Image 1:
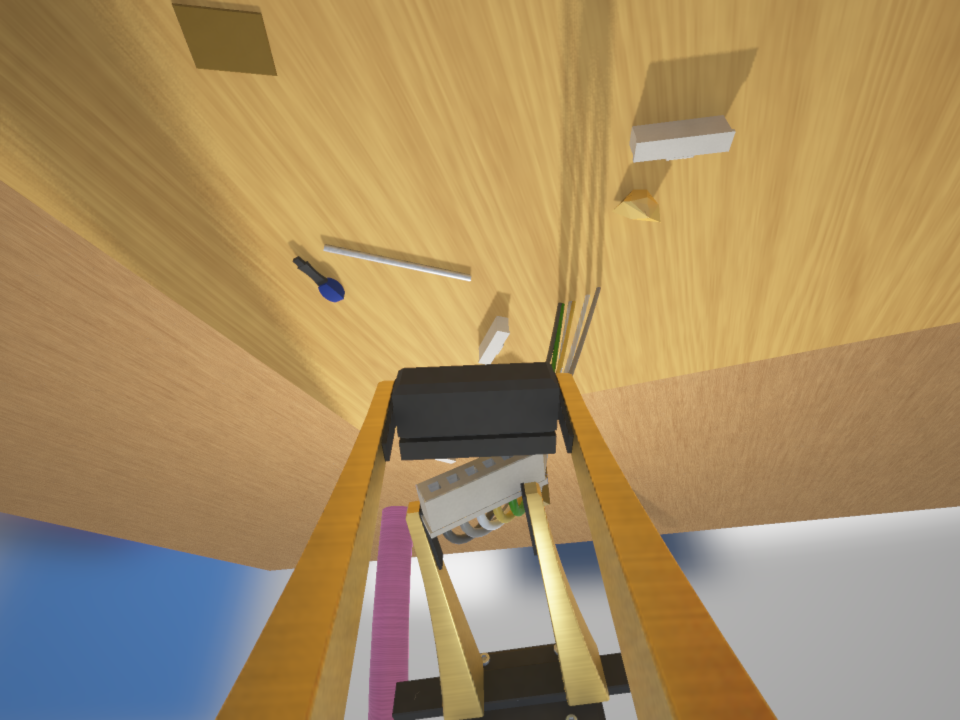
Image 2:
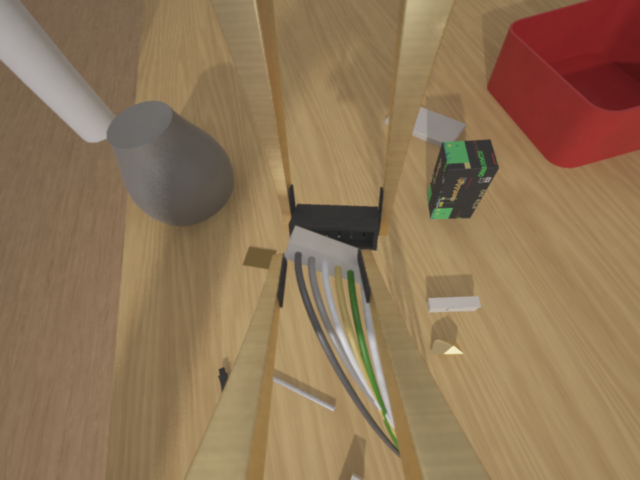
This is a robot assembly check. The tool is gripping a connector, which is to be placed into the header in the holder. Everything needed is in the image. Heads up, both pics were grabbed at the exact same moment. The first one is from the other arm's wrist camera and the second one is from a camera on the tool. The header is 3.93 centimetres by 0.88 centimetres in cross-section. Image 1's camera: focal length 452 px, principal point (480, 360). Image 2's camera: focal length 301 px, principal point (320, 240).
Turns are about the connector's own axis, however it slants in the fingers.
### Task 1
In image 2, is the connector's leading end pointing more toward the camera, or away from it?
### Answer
away

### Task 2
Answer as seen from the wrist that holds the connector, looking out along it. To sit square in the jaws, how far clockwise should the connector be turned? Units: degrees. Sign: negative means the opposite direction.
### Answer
-25

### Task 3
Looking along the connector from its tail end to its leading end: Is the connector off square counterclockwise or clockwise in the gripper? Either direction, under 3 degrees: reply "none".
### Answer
clockwise

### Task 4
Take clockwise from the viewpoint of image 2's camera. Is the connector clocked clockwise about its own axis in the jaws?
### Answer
yes
